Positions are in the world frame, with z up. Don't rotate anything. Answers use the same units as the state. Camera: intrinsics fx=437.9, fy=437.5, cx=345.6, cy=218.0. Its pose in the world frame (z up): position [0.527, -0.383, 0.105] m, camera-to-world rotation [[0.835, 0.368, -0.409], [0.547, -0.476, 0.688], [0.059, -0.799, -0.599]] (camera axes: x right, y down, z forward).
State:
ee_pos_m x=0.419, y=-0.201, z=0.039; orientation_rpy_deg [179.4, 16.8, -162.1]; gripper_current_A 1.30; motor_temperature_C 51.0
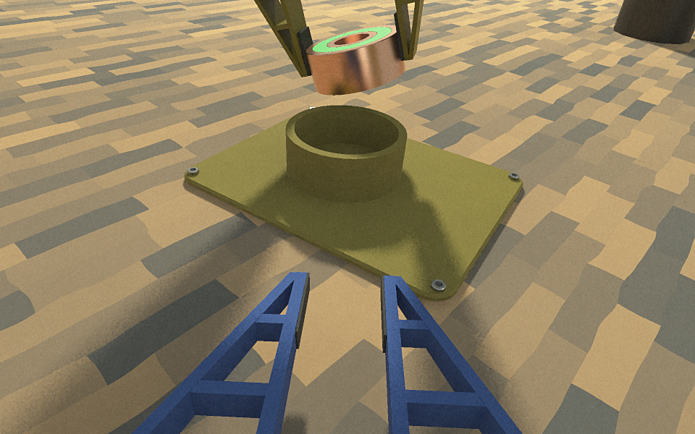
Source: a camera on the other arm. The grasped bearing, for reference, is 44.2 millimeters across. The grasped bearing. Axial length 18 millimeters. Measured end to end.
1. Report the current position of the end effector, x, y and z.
x=0.419, y=-0.201, z=0.039

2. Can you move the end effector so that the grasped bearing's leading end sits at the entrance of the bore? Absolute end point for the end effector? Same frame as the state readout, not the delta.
x=0.435, y=-0.236, z=0.030
